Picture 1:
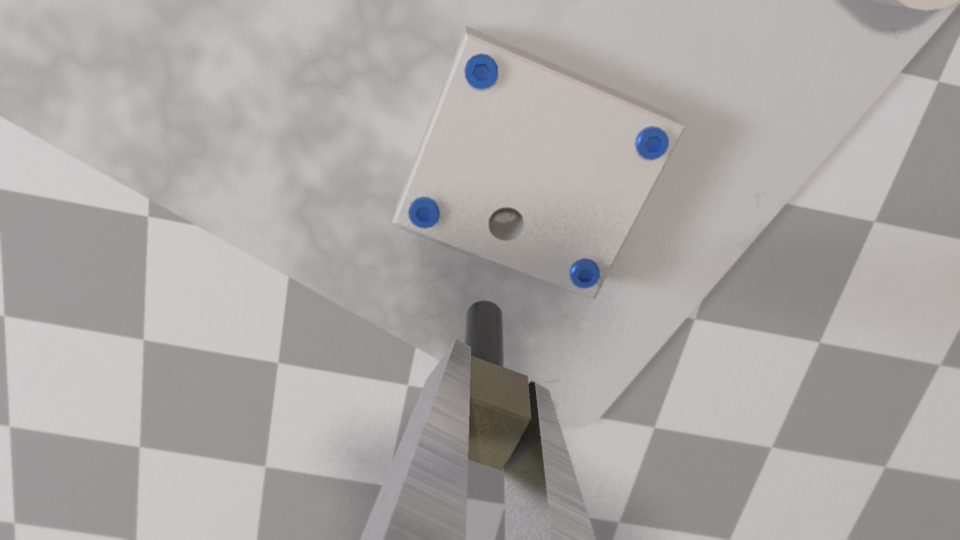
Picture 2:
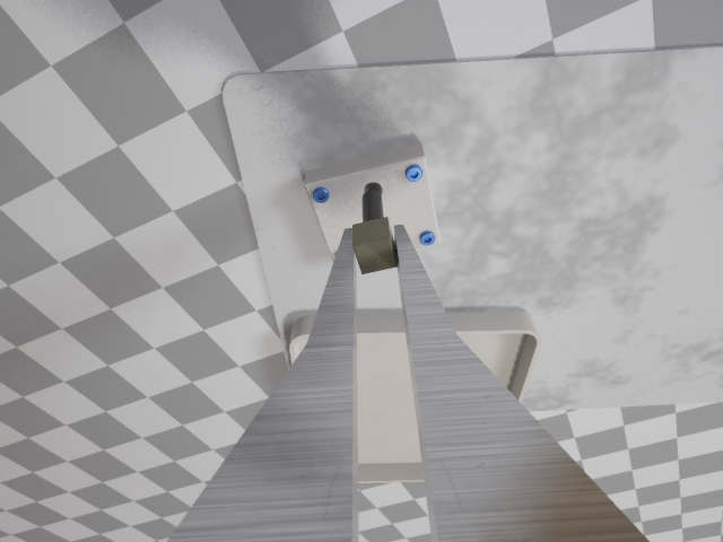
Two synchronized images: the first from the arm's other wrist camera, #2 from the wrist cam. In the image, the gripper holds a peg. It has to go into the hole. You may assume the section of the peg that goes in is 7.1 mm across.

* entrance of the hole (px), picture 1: [506, 224]
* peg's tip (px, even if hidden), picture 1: [484, 314]
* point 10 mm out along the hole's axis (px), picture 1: [508, 241]
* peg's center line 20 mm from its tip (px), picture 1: [483, 372]
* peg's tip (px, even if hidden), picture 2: [371, 198]
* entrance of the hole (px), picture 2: [373, 190]
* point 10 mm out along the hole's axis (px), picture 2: [373, 203]
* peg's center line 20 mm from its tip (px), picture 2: [373, 227]
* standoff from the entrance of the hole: 24.7 mm
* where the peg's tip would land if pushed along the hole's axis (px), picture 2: [369, 166]
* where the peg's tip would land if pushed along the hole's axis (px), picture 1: [481, 263]
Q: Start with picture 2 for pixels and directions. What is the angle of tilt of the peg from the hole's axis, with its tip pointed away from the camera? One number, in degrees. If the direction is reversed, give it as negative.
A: +3
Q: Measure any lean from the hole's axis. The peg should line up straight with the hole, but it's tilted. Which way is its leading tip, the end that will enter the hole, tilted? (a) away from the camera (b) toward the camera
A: a
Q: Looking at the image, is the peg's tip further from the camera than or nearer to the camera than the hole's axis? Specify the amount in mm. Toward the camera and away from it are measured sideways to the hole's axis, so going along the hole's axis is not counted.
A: 10.7 mm nearer
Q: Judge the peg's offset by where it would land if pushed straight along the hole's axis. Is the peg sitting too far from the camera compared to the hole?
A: No
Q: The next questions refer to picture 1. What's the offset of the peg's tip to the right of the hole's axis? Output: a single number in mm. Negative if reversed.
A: -6.1
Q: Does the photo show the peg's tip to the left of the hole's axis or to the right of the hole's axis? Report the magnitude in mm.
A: 6.1 mm left
